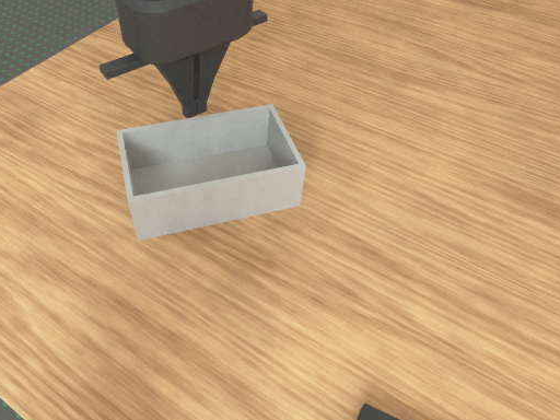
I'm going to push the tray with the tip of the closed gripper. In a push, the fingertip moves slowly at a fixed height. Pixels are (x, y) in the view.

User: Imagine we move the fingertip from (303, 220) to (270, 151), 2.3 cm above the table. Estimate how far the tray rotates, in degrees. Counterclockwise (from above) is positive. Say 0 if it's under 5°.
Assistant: 29
